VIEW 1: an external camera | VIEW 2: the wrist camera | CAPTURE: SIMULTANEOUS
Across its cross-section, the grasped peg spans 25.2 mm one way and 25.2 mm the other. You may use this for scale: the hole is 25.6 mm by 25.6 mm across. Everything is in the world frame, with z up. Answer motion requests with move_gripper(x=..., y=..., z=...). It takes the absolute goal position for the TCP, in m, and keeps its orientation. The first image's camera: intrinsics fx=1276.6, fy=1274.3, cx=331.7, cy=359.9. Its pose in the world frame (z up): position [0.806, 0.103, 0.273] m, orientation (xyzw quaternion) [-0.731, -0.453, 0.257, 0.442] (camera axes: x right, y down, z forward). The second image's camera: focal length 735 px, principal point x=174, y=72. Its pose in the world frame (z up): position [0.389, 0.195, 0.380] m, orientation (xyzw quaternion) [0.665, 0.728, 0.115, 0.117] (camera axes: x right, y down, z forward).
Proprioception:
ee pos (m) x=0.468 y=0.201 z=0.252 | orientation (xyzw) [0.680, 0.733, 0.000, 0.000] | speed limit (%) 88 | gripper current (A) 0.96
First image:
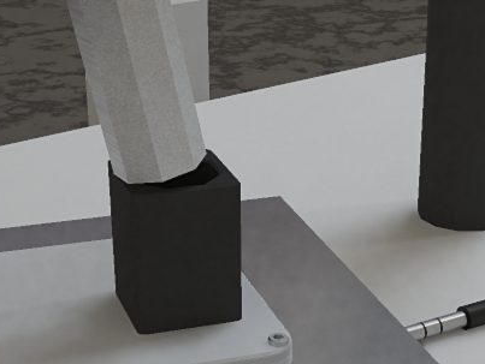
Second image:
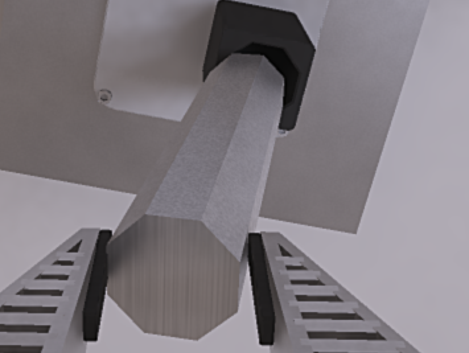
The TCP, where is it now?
x=0.468 y=0.201 z=0.252

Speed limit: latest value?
88%

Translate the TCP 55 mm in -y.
move_gripper(x=0.468, y=0.146, z=0.252)

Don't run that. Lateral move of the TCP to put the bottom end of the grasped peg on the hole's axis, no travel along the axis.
move_gripper(x=0.466, y=0.206, z=0.252)
